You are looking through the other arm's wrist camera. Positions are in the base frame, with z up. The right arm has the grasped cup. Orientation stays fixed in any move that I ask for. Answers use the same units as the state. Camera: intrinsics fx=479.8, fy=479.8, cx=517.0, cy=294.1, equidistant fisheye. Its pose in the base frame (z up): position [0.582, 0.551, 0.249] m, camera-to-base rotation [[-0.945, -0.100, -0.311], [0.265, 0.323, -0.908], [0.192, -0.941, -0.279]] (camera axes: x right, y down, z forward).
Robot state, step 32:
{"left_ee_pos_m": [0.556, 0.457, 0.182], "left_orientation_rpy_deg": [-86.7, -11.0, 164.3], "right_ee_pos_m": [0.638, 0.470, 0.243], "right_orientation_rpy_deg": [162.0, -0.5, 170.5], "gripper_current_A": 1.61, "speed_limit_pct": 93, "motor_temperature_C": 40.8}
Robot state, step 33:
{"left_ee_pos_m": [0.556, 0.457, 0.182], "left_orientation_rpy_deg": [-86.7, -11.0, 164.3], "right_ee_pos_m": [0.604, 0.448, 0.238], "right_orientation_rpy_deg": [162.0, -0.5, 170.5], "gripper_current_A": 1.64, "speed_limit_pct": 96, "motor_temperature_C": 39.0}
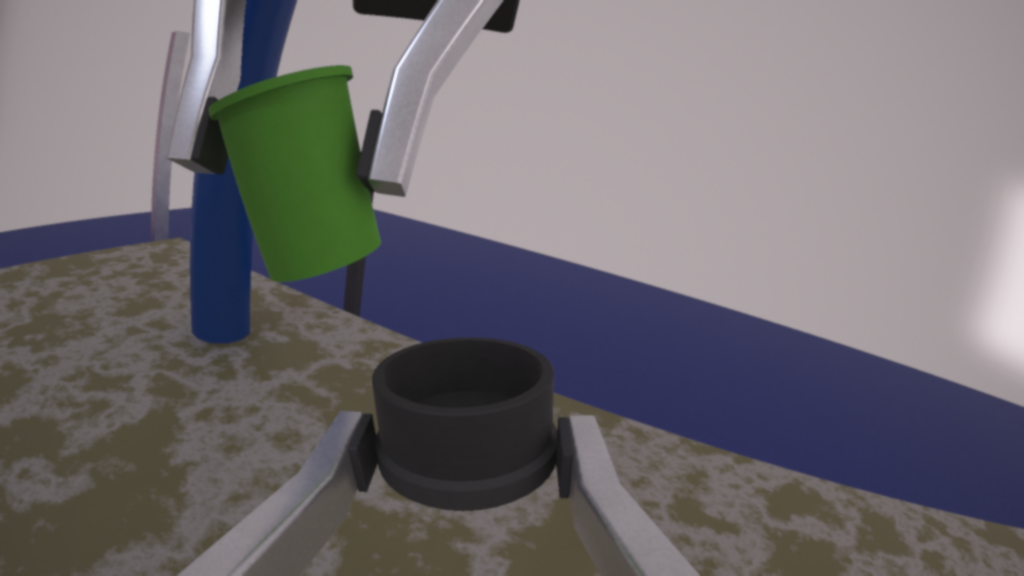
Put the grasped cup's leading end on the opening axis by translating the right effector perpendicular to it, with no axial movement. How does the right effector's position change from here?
[-0.029, 0.005, 0.006]
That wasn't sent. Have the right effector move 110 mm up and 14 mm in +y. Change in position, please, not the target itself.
[0.000, 0.014, 0.110]
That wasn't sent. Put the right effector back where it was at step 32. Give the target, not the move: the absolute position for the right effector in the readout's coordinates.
[0.638, 0.470, 0.243]
